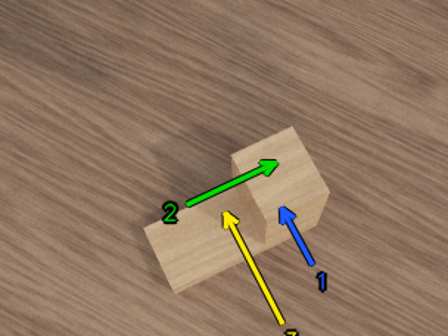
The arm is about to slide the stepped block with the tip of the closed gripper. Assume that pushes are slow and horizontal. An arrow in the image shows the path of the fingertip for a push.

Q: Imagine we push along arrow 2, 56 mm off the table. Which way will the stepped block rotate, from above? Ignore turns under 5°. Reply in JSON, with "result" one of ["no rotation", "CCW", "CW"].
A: {"result": "CW"}

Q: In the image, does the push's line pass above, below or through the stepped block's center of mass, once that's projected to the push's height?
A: Above it

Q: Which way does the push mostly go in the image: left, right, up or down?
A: right
